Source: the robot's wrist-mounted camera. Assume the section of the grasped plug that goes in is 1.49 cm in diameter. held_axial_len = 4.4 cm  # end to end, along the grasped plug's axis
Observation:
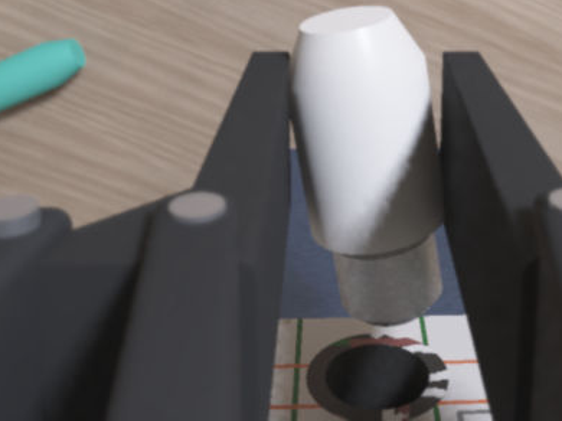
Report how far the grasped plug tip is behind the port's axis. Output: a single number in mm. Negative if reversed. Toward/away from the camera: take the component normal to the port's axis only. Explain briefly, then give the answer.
Tip at [394, 305], port at [377, 375]
Gap along the axis ≈ 10.2 mm
Pushed straight in, it lands at [392, 367]
Its miss has a component of 7.9 px away from the viewer
Scale that way ≈ 4.27 px/mm
Offset = 7.9 / 4.27 = 1.9 mm
Answer: +1.9
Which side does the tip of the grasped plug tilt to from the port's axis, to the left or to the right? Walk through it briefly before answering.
Tip at [394, 305]
30 mm back along its center line: [362, 114]
If it were straight, that would be at [397, 112]
The difference has a component of 35.8 px to the left
At about 7.17 px/mm, that's 35.8 / 7.17 = 5.0 mm
Its back end leans asin(5.0 / 30) = 10° that way, so its tip points to the right
Answer: right
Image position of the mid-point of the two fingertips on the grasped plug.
[365, 129]
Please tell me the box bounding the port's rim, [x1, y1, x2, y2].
[325, 344, 429, 410]
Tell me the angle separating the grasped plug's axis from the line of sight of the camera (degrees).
59
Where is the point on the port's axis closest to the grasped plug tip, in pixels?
[378, 312]
